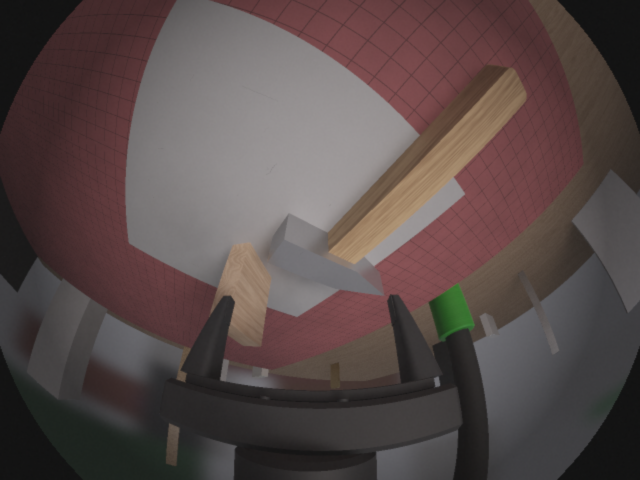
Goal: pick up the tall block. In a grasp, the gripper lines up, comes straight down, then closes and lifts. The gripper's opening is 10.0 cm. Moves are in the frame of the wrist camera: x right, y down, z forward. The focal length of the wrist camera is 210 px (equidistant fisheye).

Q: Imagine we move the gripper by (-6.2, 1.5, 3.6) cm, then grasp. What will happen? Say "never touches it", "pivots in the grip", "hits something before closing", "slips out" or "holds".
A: holds
